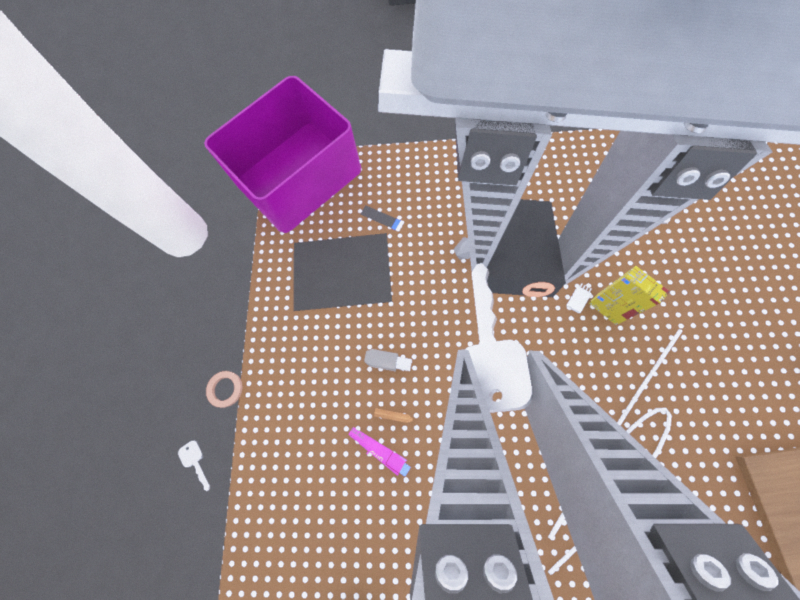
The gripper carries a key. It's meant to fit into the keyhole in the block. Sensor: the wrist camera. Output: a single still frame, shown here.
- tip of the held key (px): [480, 265]
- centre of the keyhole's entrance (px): [538, 289]
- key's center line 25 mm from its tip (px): [488, 327]
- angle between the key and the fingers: 30°
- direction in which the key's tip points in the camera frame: [0.00, -0.88, 0.47]
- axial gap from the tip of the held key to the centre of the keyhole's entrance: 0.0009 m
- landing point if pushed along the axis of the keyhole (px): [480, 263]
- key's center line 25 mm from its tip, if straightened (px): [483, 327]

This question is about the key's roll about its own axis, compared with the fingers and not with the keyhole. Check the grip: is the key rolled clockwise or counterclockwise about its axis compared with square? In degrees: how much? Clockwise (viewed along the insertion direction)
Unclear from this view: somewhere between 24° counterclockwise and 52° counterclockwise. A closer look or another angle would help.

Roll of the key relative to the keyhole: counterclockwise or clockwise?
counterclockwise

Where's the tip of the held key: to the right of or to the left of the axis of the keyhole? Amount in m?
0.0206 m left

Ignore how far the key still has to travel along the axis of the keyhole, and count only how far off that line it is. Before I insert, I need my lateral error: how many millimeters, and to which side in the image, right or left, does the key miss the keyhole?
20.6 mm, left

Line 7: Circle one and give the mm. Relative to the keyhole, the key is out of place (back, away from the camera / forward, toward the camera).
Forward, toward the camera, 24.9 mm

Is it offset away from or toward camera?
Toward

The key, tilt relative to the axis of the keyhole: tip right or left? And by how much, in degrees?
3° left

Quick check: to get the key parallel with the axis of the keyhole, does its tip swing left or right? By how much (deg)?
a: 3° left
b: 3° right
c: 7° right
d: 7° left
b
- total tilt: 3°
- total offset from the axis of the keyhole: 0.0323 m
